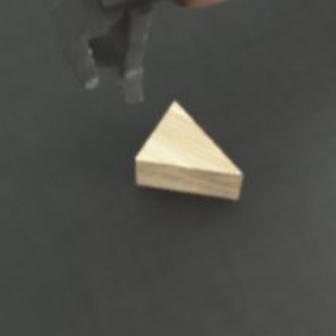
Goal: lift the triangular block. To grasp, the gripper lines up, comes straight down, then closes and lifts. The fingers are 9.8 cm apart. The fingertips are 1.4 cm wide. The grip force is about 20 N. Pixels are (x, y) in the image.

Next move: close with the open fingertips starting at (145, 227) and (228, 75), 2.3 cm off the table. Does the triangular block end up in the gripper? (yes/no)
yes
